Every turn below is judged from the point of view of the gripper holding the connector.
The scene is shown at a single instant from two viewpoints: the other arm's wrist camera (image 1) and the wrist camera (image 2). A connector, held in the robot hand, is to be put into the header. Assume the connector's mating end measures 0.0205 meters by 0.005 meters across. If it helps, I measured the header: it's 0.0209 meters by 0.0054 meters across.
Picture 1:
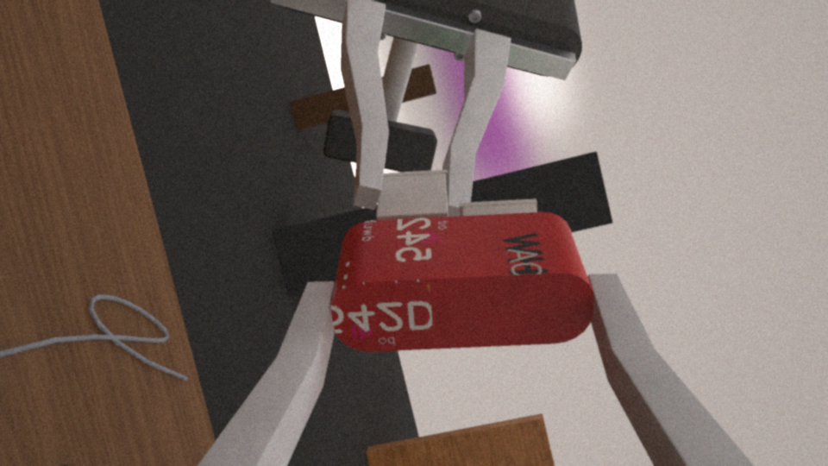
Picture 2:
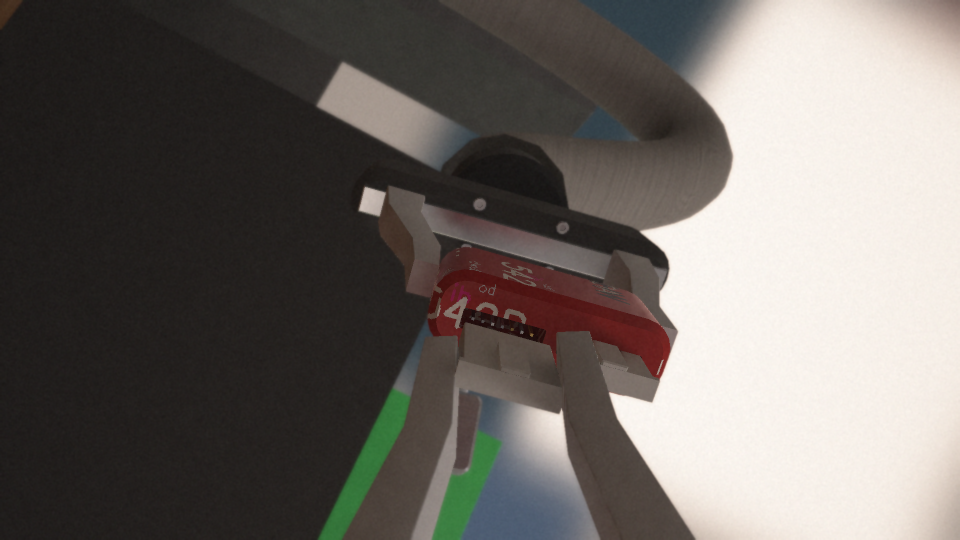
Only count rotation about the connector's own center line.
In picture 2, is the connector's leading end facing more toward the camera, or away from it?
away
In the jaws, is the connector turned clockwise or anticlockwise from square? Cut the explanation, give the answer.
clockwise
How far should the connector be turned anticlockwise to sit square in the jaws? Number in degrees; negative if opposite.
19
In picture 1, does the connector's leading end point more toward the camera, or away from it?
toward
